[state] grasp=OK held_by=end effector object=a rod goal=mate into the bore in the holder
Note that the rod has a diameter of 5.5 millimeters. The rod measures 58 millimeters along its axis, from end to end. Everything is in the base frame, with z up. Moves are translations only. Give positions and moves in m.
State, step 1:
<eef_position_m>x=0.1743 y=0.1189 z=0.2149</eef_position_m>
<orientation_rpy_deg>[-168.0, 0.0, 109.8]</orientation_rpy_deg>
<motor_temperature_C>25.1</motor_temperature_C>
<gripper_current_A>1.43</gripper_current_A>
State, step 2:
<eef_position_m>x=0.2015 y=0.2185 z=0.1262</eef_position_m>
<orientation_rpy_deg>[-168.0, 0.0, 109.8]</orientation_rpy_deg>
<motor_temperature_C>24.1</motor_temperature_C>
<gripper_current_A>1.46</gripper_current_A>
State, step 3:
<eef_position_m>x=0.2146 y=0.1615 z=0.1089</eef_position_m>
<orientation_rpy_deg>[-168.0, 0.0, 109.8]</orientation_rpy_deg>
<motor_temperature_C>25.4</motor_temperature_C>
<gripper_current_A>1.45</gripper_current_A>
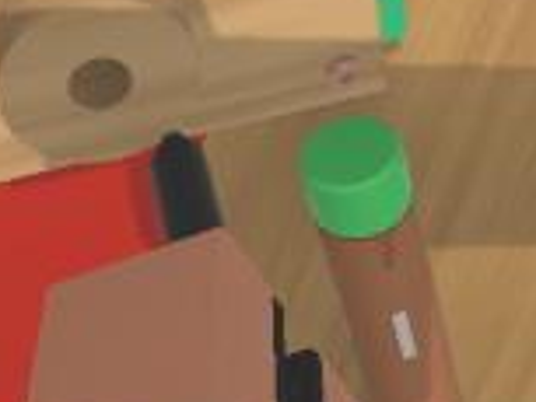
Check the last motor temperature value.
25.4 C

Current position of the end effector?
x=0.2146 y=0.1615 z=0.1089

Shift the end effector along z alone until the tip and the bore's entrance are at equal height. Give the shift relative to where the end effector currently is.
x=0.0000 y=0.0000 z=-0.0001
